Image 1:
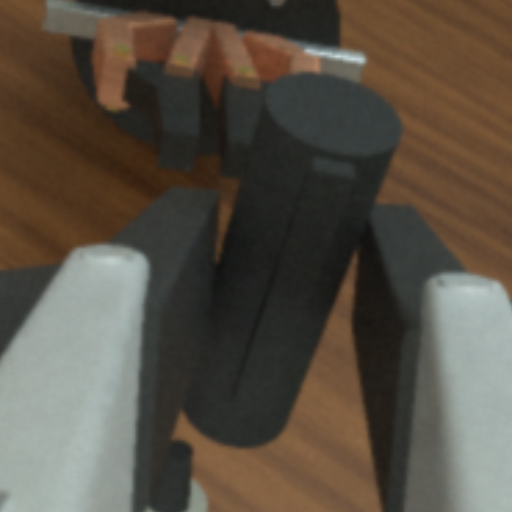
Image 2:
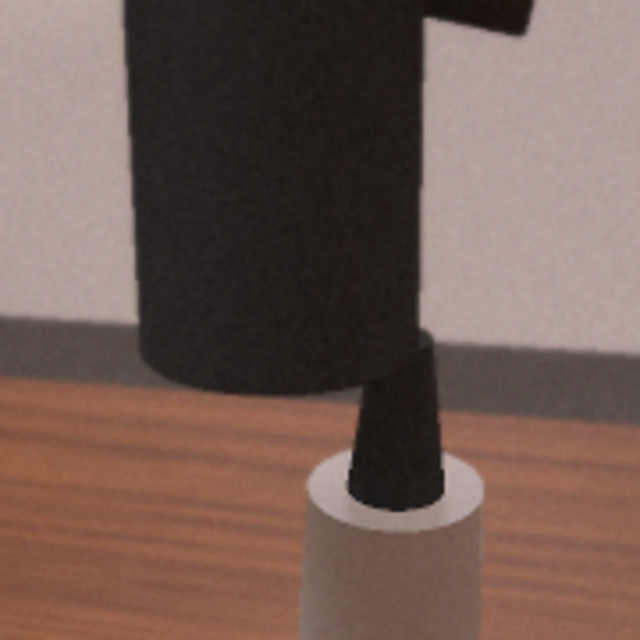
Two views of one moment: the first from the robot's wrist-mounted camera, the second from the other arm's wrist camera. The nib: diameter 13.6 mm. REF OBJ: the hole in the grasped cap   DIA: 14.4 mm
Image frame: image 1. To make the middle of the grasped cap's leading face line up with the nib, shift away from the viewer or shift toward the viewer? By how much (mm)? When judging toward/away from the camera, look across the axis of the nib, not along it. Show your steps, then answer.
Image 1: leading end at [234, 403], nib at [179, 449]
Image 2: leading end at [279, 350], nib at [402, 337]
Let g be the gap along the axis, d the offset away from image 1's camera, and s the offset to the right in image 1
s ≈ 6.4 mm
In image 1 it looks 8.6 mm out along the axis: 0.71 g + 0.7 d - 0.02 s = 8.6
In image 2 it looks -1.0 mm out along the axis: 0.9 g - 0.42 d + 0.06 s = -1.0
Solving: g = 2.9 mm, d = 9.5 mm
Answer: Toward, 9.5 mm
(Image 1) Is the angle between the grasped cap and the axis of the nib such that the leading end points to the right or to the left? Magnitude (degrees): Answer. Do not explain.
Left, 3 degrees
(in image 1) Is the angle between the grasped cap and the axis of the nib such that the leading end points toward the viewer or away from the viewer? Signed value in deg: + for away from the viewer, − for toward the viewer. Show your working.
Leading end at [234, 403]
50 mm back along its center line: [320, 151]
If it were straight, that would be at [307, 124]
The difference has a component of 20.5 px toward the viewer
At about 3.44 px/mm, that's 20.5 / 3.44 = 6.0 mm
Its back end leans asin(6.0 / 50) = 7° that way, so its leading end points away from the viewer
Answer: 7
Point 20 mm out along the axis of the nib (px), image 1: [203, 347]
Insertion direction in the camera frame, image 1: [-0.20, 0.84, 0.50]
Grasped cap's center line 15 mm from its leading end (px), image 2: [275, 102]
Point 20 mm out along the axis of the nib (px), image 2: [416, 29]
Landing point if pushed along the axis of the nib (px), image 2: [279, 393]
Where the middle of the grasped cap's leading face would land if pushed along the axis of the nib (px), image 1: [231, 417]
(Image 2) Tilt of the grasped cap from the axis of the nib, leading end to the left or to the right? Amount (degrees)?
Right, 2 degrees
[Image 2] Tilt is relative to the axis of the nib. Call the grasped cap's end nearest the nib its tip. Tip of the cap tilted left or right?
Right
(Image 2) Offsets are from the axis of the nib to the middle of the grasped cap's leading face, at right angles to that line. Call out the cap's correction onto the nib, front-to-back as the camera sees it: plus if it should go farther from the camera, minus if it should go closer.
+8.3 mm
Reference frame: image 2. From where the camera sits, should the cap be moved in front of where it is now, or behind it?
behind
